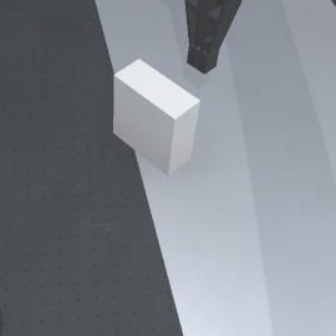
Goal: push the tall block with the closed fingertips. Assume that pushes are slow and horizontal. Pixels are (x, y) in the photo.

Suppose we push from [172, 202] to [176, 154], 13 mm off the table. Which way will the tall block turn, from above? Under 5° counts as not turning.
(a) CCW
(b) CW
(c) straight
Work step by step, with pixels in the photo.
In the photo, it goes mostly up.
The center of mass is at [153, 118]. Projected to the push's height, it's at [152, 133].
The push's line passes right of the center of mass.
Pushing up, right of the center of mass, turns it counterclockwise.
Answer: a
